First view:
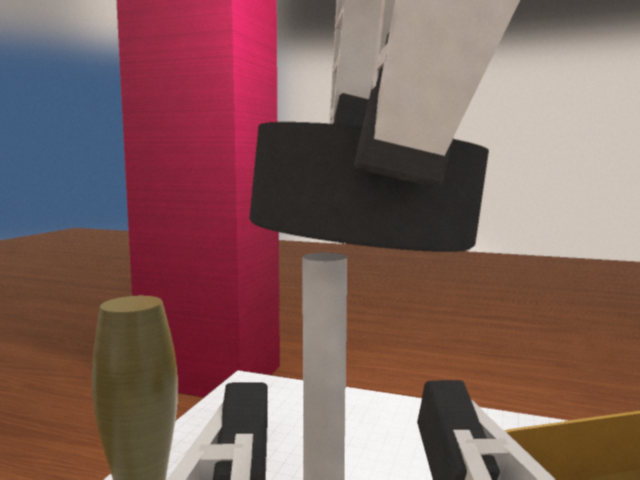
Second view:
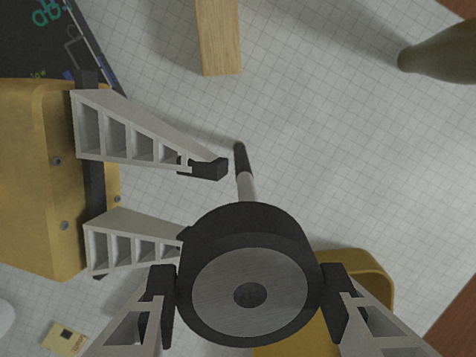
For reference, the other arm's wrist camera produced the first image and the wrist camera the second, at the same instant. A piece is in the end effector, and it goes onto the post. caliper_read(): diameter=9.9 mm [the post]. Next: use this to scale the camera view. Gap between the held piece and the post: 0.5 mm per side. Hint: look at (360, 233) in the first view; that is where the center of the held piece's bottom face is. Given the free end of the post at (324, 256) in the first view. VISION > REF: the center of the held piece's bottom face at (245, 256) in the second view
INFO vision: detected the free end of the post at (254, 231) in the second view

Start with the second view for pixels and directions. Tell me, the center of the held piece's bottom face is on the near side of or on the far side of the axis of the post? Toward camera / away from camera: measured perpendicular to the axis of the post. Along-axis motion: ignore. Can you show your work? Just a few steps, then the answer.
The second view: leading end at (245, 256), post at (254, 231)
The first view: leading end at (360, 233), post at (324, 256)
Let g be the gap along the axis, d the offset away from the second view's camera, and s the offset to the right in the second view
s ≈ -4.7 mm
In the second view it looks 8.3 mm out along the axis: 0.46 g + 0.89 d + 0.04 s = 8.3
In the first view it looks 5.1 mm out along the axis: 0.98 g + 0.05 d + 0.19 s = 5.1
Solving: g = 5.8 mm, d = 6.5 mm
=> Far side

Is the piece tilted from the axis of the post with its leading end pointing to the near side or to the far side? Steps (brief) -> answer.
If it were straight, the piece would be seen about 31° from end-on
It's seen about 38° from end-on
Its rear end leans 38 - 31 = 7° to the far side, so its leading end points to the near side
=> Near side

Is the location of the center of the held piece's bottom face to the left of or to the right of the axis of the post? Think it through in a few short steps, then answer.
Leading end at (245, 256), post at (254, 231)
Gap along the axis ≈ 5.7 mm
Pushed straight on, it lands at (244, 248)
Its miss has a component of 11.9 px left
Scale that way ≈ 2.55 px/mm
Offset = 11.9 / 2.55 = 4.7 mm
=> Left

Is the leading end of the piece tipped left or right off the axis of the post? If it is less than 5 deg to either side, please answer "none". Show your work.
Leading end at (245, 256)
10 mm back along its center line: (247, 274)
If it were straight, that would be at (246, 271)
The difference has a component of 0.5 px right
At about 2.87 px/mm, that's 0.5 / 2.87 = 0.2 mm
Its rear end leans asin(0.2 / 10) = 1° that way, so its leading end points left
=> none
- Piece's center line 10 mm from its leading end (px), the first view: (365, 186)
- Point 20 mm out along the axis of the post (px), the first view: (325, 166)
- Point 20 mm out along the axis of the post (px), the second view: (258, 259)
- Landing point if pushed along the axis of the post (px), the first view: (359, 259)

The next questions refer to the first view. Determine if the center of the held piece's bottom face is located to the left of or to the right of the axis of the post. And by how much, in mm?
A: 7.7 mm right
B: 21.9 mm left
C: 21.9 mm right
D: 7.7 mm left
A

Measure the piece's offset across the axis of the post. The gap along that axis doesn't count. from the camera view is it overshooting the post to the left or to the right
to the right
